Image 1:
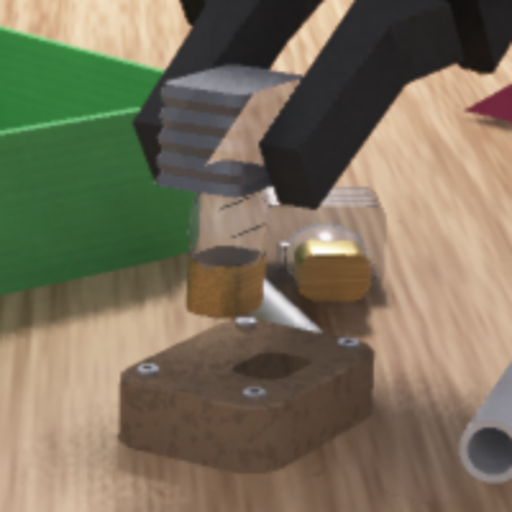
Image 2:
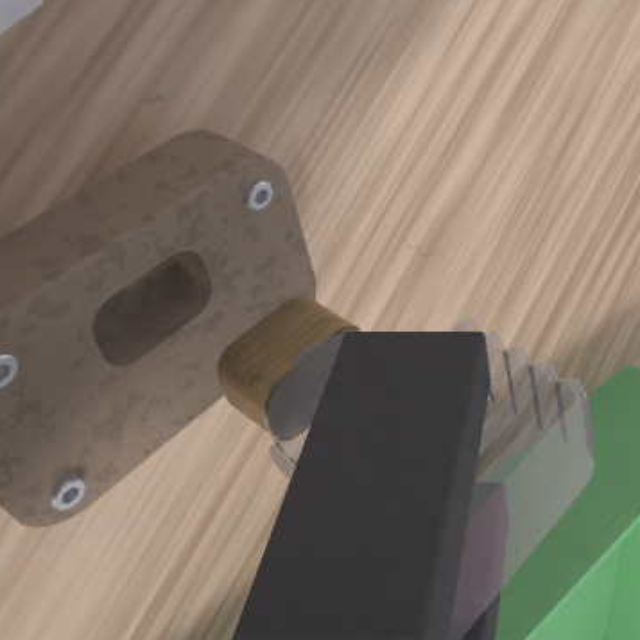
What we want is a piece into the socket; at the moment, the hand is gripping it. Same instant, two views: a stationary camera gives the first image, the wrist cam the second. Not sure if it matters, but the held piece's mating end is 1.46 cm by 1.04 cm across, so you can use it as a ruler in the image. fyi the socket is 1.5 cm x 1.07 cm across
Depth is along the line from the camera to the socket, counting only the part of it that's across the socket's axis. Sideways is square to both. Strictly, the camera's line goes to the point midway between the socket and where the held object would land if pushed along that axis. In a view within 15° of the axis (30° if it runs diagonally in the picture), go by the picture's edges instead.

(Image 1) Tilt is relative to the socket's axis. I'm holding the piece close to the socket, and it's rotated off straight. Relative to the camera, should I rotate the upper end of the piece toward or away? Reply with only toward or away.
toward
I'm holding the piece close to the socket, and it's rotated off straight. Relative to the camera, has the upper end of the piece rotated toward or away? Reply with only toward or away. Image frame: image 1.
away
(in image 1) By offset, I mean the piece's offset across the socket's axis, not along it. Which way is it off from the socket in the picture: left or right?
Left
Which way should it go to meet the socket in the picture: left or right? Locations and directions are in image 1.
Right
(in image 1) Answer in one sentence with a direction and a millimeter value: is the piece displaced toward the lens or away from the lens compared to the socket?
It is displaced 2 mm toward the lens.
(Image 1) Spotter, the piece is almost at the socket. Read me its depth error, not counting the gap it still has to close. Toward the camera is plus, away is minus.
+2 mm
